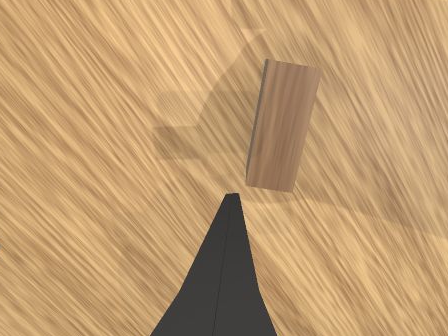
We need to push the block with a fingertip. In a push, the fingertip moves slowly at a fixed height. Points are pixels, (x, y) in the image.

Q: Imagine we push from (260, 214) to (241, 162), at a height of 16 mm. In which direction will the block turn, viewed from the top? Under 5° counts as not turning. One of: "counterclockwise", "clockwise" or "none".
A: clockwise
